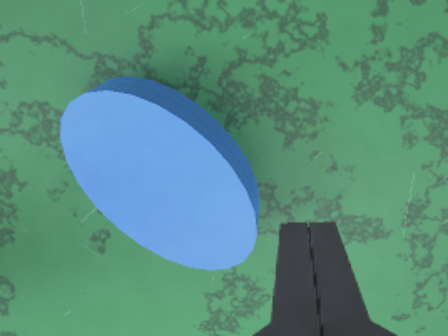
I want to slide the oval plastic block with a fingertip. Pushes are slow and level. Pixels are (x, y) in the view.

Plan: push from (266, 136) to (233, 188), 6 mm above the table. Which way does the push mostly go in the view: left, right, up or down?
down

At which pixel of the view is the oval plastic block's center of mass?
(170, 173)

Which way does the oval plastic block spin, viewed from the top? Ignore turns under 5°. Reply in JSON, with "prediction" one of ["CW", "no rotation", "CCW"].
{"prediction": "CW"}
